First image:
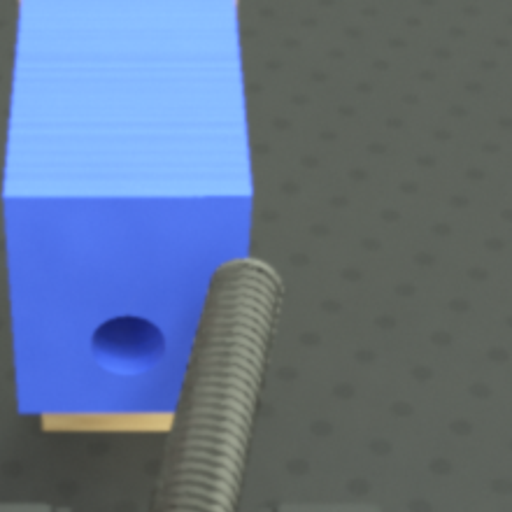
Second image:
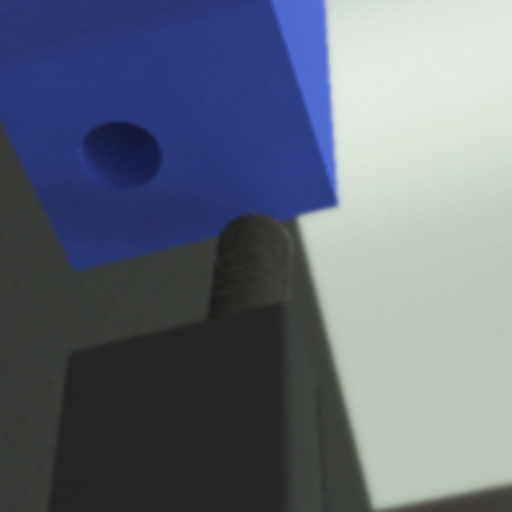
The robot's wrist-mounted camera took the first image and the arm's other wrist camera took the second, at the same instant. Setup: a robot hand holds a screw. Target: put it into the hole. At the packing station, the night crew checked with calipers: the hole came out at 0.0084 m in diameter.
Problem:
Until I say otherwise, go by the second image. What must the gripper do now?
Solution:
Tilt the screw's tail end 4° right and 10° away from the camera, pivoting on its leading end. Move the screw 14 mm left and 8 mm toward the camera. Then guide it straight in.
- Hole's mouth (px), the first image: (127, 345)
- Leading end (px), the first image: (246, 287)
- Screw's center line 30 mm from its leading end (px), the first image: (199, 484)
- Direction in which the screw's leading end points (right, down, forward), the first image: [0.19, -0.72, 0.66]
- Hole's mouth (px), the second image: (120, 156)
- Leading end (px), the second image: (255, 245)
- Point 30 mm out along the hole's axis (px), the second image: (103, 358)
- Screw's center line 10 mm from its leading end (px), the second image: (250, 293)
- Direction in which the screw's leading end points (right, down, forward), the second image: [0.07, -0.59, 0.81]
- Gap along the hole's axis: 3 mm
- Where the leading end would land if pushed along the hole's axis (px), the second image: (255, 225)
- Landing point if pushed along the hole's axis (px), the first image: (244, 268)

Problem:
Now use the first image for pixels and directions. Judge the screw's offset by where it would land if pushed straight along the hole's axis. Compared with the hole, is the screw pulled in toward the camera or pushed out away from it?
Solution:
Pulled in

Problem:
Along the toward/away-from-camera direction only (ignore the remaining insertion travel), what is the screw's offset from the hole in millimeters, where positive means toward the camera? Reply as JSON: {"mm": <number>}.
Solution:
{"mm": 10}

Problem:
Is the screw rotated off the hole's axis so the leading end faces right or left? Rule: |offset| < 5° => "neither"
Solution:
Right

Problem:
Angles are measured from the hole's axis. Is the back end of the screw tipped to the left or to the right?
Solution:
left
